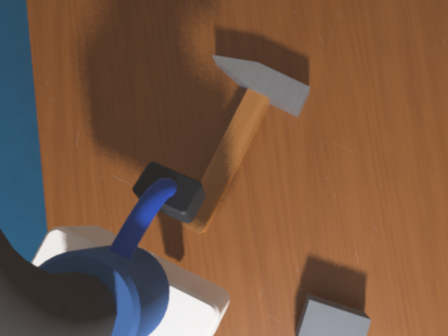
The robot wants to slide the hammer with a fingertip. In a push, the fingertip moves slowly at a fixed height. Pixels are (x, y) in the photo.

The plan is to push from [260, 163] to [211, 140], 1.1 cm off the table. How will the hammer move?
It slides, and turns clockwise by about 30° (seen from above).
